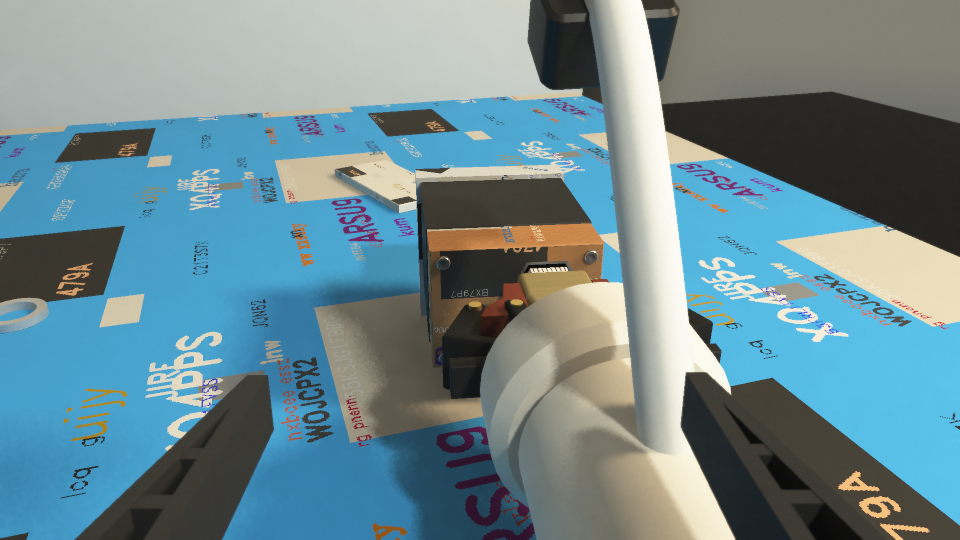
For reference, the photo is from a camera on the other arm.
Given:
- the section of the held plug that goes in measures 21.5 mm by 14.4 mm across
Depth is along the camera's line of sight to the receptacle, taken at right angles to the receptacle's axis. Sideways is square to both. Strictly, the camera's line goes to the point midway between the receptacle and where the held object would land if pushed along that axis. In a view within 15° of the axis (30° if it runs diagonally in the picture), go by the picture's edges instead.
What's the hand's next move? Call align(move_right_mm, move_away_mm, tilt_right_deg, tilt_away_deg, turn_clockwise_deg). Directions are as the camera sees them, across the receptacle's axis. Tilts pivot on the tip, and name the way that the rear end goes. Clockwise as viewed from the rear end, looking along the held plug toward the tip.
align(0.0, 0.0, 0, 0, 0)

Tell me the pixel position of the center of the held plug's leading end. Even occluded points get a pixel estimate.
(547, 283)

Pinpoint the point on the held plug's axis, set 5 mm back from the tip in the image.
(549, 288)

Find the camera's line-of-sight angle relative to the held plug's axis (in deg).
28 deg

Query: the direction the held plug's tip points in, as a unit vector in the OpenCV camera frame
[-0.11, -0.41, 0.90]

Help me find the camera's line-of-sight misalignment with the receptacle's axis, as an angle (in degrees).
28 deg

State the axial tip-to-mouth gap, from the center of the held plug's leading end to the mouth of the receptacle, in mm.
2.6 mm

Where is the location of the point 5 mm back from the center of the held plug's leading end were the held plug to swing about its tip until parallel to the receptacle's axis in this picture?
(549, 288)

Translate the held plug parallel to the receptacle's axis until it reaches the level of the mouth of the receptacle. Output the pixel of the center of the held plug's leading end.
(546, 280)

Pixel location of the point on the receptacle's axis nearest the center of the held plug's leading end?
(547, 283)
